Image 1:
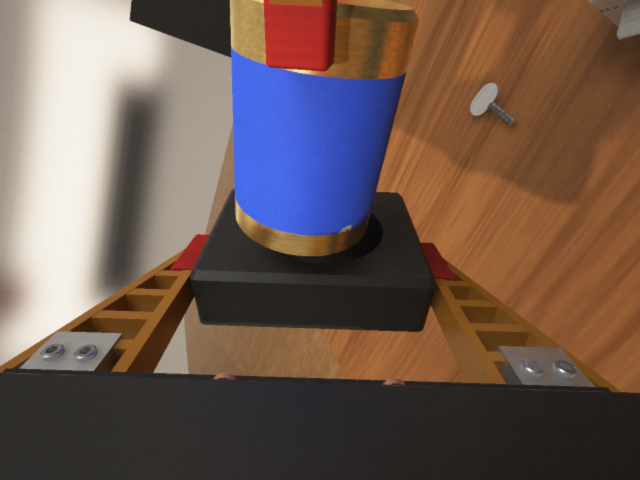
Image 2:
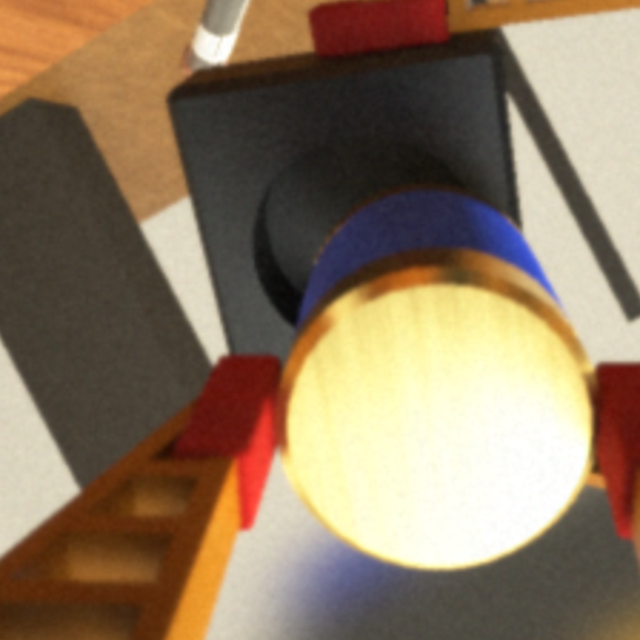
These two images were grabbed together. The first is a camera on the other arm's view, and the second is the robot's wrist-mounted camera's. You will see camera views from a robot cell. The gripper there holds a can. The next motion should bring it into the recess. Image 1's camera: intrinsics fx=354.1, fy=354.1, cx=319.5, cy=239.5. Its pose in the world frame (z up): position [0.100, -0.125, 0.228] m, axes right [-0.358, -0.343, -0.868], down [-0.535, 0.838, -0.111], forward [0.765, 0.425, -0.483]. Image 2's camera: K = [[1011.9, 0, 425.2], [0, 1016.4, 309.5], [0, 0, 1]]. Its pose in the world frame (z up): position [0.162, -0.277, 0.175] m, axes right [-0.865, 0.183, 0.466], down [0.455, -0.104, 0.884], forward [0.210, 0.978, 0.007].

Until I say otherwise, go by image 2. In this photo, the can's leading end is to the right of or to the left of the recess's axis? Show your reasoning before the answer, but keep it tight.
Leading end at (425, 294), recess at (368, 251)
Gap along the axis ≈ 9.9 mm
Pushed straight in, it lands at (425, 277)
Its miss has a component of 60.1 px right
Scale that way ≈ 4.75 px/mm
Offset = 60.1 / 4.75 = 12.7 mm
Answer: right

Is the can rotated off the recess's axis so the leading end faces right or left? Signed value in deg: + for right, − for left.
-2

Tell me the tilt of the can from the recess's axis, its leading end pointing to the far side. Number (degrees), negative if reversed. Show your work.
If it were straight, the can would be seen about 22° from end-on
It's seen about 17° from end-on
Its rear end leans 22 - 17 = 5° to the near side, so its leading end points to the far side
Answer: 5

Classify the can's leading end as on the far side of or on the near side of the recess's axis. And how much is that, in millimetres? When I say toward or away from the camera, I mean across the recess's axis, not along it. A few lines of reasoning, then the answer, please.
Image 2: leading end at (425, 294), recess at (368, 251)
Image 1: leading end at (302, 217), recess at (321, 226)
Let g be the gap along the axis, d the offset away from image 2's camera, and s the offset to the right in image 2
s ≈ 12.6 mm
In image 2 it looks 6.2 mm out along the axis: 0.34 g + 0.94 d - 0.08 s = 6.2
In image 1 it looks 2.5 mm out along the axis: 0.85 g + 0.13 d - 0.51 s = 2.5
Solving: g = 9.9 mm, d = 4.1 mm
Answer: 4.1 mm to the far side

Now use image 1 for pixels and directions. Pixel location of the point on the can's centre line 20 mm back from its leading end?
(307, 167)

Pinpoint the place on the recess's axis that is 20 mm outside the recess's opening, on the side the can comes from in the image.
(323, 179)

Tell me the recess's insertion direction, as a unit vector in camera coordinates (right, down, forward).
[-0.04, 0.83, 0.56]

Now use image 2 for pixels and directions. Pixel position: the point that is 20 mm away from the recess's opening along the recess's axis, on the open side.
(361, 286)

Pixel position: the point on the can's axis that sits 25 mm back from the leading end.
(429, 335)

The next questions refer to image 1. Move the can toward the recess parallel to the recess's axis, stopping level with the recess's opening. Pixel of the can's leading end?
(301, 240)
